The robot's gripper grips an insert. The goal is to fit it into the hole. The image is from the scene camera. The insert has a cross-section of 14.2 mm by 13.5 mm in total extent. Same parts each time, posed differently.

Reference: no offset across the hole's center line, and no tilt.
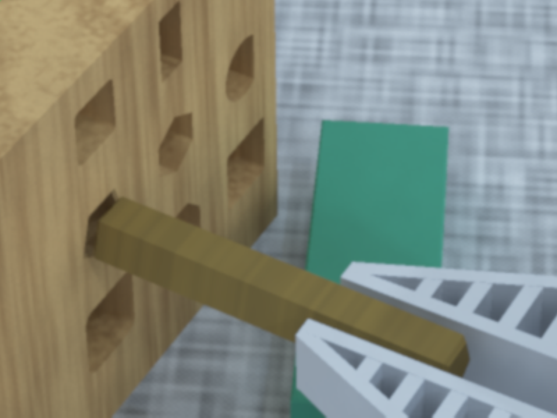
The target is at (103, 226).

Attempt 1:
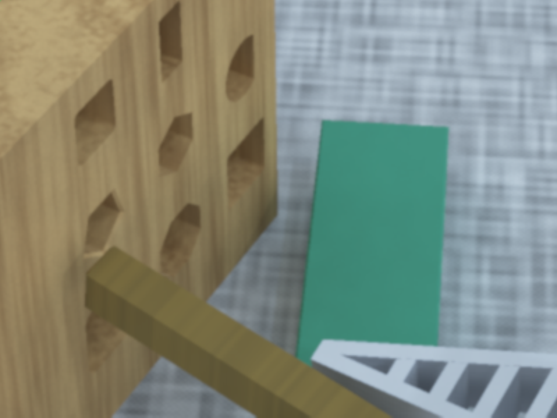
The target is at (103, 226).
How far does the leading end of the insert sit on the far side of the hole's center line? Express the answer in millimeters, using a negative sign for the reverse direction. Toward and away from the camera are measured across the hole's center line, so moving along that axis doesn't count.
-6.8
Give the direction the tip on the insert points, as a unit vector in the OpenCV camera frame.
[-0.72, -0.40, 0.56]

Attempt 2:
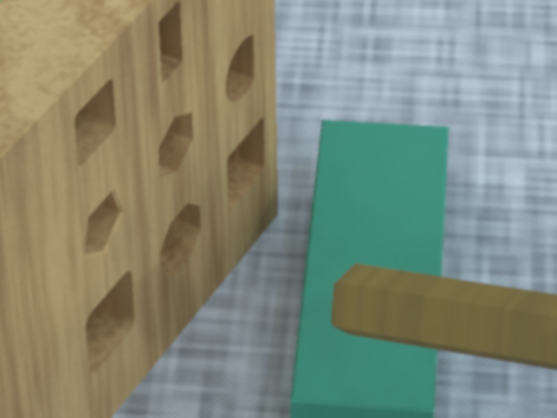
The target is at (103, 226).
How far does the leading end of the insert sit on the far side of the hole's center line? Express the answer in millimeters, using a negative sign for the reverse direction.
-8.9
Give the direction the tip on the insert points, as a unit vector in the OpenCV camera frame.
[-0.85, -0.09, 0.52]
